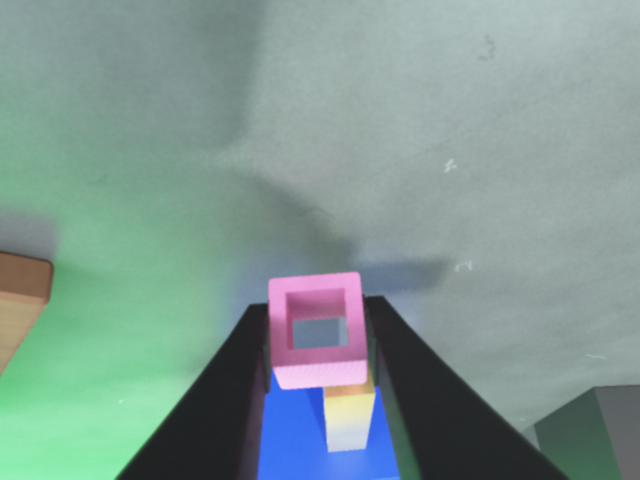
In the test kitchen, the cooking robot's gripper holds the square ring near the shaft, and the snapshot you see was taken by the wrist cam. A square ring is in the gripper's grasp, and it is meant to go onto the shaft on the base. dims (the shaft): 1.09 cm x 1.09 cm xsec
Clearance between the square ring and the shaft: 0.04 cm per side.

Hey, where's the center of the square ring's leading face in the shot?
(320, 344)
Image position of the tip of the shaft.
(347, 371)
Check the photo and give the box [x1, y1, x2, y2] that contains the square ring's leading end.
[277, 302, 366, 389]
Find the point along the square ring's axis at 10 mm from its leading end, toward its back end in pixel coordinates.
(318, 329)
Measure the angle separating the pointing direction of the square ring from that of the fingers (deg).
44
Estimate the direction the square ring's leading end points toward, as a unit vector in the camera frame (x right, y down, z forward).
[0.05, 0.46, 0.88]
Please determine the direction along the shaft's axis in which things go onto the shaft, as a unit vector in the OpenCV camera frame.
[0.02, 0.51, 0.86]
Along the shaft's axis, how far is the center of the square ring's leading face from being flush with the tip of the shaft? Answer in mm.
7.0 mm
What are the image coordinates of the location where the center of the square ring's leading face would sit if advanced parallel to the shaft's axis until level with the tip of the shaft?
(321, 356)
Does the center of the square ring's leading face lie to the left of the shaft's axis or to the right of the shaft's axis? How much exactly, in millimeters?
5.8 mm left
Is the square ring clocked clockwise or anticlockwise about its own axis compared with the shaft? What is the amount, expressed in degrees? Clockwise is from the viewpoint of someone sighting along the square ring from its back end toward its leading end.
1° clockwise
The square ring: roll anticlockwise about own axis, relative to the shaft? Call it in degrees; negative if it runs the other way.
-1
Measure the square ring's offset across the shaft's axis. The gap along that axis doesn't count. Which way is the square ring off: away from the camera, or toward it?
away
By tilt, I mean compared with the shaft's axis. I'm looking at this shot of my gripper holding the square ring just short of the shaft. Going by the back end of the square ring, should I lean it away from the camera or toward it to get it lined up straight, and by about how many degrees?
Away from the camera, 3°
